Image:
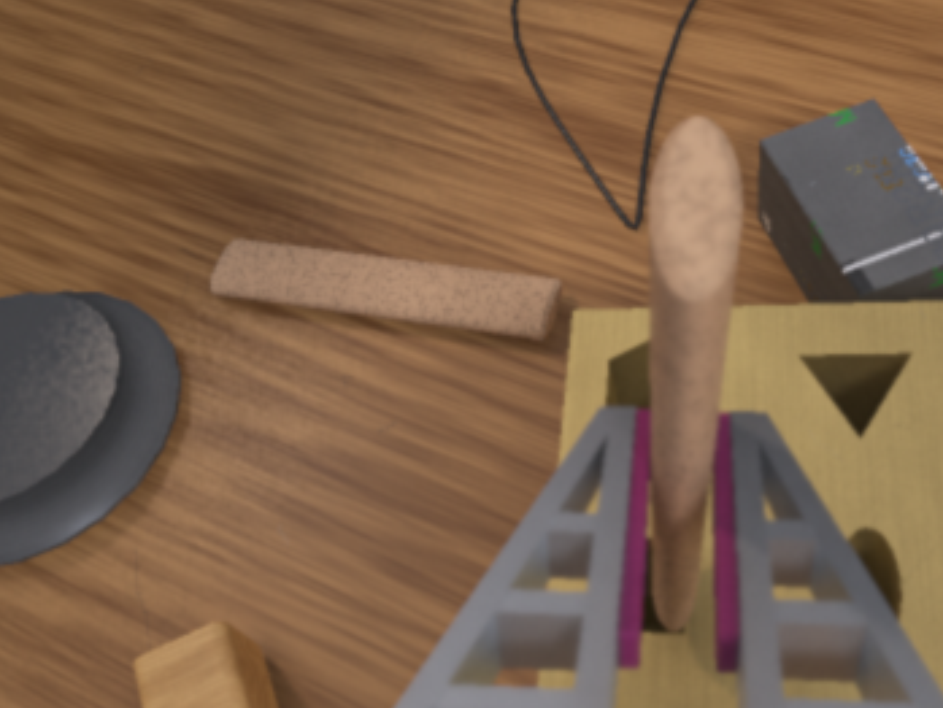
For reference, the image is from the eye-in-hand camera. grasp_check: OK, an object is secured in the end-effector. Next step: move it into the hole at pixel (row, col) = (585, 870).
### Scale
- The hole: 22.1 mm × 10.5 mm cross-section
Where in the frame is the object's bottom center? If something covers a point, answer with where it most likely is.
(674, 578)
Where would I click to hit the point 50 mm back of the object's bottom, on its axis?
(682, 451)
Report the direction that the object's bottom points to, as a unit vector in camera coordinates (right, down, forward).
[0.02, 0.42, 0.91]
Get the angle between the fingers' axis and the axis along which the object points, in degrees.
61 degrees
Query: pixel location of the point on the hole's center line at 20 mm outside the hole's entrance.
(883, 538)
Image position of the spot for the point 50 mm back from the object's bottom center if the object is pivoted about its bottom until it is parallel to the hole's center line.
(648, 432)
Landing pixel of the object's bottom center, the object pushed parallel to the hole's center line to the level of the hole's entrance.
(676, 588)
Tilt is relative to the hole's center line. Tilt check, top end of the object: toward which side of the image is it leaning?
Right
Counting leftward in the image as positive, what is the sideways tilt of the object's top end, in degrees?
-5°
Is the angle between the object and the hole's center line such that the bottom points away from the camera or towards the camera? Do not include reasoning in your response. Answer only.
away
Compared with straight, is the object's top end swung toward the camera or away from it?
The top end is swung toward the camera.
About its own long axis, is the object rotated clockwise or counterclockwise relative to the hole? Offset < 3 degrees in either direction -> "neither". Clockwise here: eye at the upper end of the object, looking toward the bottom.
neither
